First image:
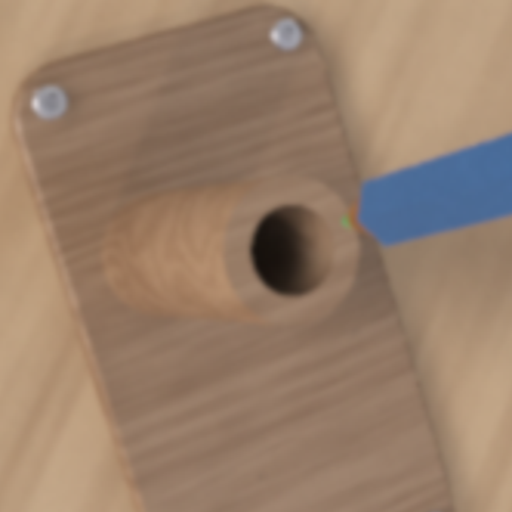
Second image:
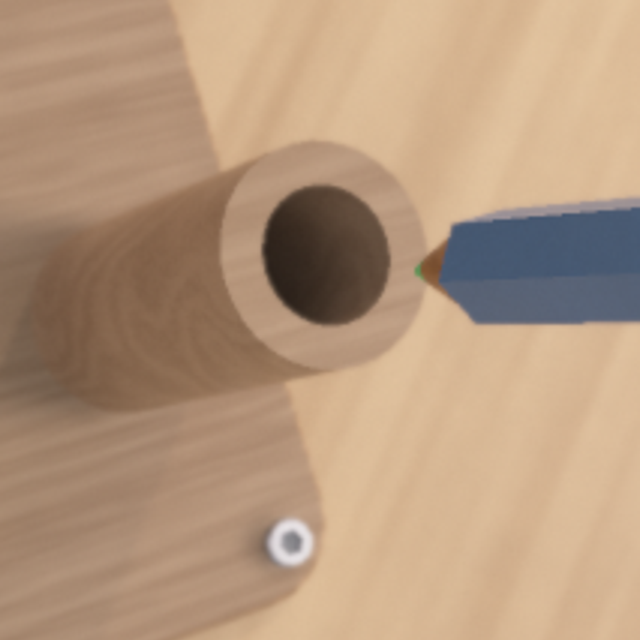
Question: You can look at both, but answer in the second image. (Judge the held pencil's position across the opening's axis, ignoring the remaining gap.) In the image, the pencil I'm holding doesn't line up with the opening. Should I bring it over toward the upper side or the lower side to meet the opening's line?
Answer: upper
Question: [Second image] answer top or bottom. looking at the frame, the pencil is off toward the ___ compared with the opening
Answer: bottom
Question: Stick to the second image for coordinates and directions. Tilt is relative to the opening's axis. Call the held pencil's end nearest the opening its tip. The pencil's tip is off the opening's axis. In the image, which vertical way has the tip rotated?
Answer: Up
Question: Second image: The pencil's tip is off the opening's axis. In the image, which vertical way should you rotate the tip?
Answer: Down
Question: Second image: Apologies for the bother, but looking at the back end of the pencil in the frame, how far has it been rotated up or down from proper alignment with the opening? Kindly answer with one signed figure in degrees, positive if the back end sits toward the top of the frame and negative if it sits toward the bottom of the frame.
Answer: -6°
